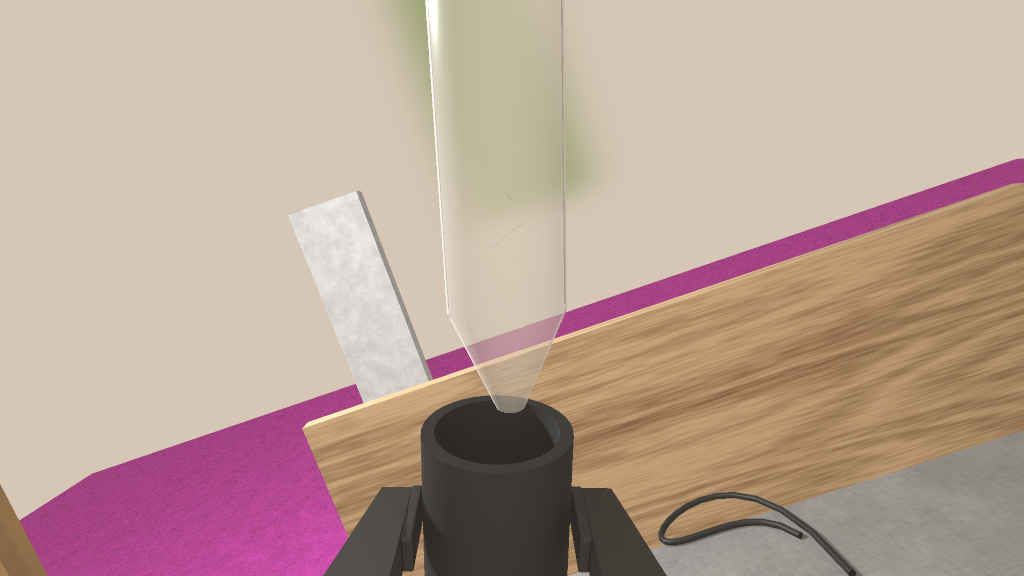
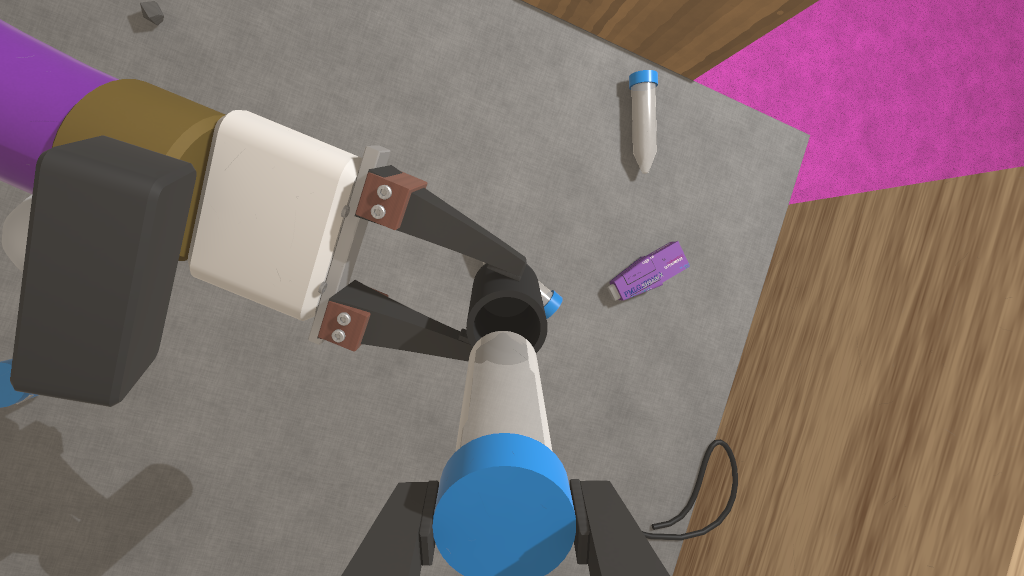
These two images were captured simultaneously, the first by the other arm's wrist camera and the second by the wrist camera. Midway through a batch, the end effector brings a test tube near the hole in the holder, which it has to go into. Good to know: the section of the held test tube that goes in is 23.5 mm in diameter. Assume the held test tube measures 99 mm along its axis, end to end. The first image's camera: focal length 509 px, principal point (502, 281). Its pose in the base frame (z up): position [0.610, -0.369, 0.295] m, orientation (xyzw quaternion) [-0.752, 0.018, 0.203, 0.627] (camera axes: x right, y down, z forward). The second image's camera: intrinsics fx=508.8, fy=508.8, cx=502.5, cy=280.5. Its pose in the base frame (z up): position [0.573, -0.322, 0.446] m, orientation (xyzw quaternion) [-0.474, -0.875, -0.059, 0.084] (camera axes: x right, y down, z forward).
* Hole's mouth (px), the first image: (497, 428)
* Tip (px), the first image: (510, 406)
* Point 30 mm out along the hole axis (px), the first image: (498, 290)
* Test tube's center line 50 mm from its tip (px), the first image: (500, 157)
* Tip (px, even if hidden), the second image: (502, 339)
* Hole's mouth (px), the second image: (506, 328)
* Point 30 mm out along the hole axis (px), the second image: (507, 364)
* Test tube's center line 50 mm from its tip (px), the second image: (503, 404)
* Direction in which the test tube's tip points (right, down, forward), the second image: [0.00, -0.26, 0.96]
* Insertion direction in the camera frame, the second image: [0.00, -0.31, 0.95]
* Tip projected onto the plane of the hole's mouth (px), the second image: (502, 333)
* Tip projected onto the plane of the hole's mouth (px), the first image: (510, 430)

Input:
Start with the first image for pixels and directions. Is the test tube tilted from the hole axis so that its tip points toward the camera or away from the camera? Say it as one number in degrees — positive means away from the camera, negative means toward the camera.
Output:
1

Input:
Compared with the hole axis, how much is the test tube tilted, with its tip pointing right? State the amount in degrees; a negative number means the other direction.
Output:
3

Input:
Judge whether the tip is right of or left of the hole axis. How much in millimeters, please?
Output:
Right, 2.7 mm

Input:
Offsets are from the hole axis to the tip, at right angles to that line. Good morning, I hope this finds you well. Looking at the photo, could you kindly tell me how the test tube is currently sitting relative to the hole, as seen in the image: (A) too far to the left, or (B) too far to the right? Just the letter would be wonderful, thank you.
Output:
B
